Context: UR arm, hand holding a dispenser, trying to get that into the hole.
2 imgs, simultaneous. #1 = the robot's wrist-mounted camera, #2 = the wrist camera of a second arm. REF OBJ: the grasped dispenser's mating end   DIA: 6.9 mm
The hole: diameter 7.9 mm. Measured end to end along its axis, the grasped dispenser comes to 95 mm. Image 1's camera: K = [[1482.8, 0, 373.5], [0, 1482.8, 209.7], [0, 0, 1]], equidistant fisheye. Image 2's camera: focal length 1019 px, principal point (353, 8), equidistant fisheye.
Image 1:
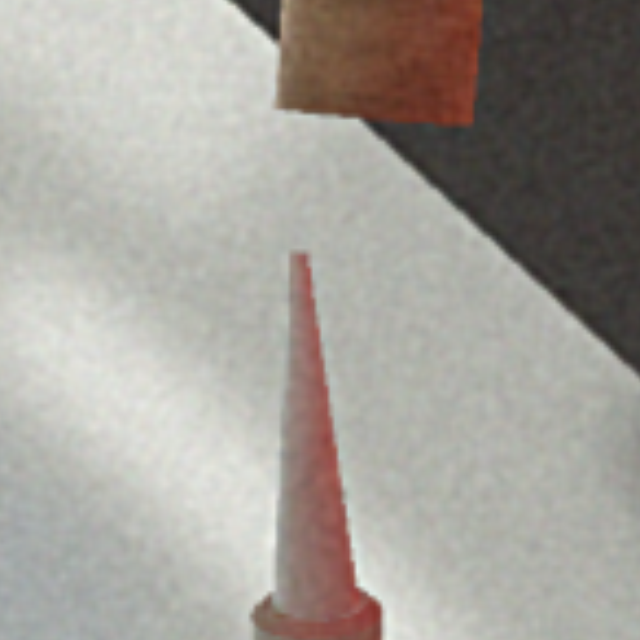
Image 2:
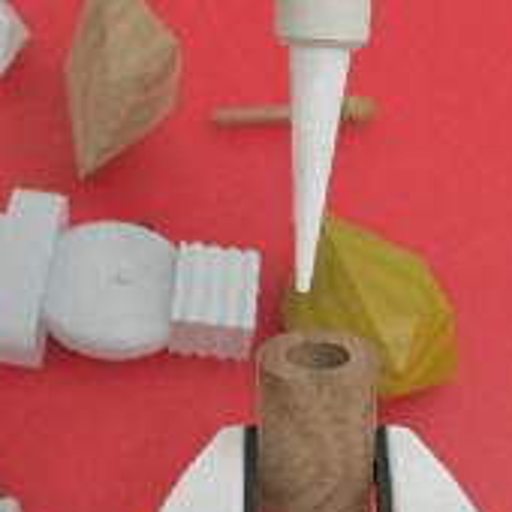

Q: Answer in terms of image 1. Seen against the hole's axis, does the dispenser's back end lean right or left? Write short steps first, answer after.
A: Leading end at (298, 252)
20 mm back along its center line: (311, 507)
If it were straight, that would be at (281, 509)
The difference has a component of 29.8 px right
At about 13.0 px/mm, that's 29.8 / 13.0 = 2.3 mm
Its back end leans asin(2.3 / 20) = 7° that way, so its leading end points left
=> Right
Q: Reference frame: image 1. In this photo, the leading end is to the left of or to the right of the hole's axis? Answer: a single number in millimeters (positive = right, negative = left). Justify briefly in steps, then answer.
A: Leading end at (298, 252), hole at (373, 115)
Gap along the axis ≈ 10.5 mm
Pushed straight in, it lands at (308, 111)
Its miss has a component of 64.7 px left
Scale that way ≈ 13.54 px/mm
Offset = 64.7 / 13.54 = 4.8 mm
=> -4.8
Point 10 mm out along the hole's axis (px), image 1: (363, 248)
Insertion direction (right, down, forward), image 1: [0.08, -0.99, -0.11]
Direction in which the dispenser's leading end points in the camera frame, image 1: [-0.04, -0.99, -0.14]
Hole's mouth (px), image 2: (317, 355)
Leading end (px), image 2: (302, 289)
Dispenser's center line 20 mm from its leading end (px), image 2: (314, 116)
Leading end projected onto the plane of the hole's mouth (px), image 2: (301, 371)
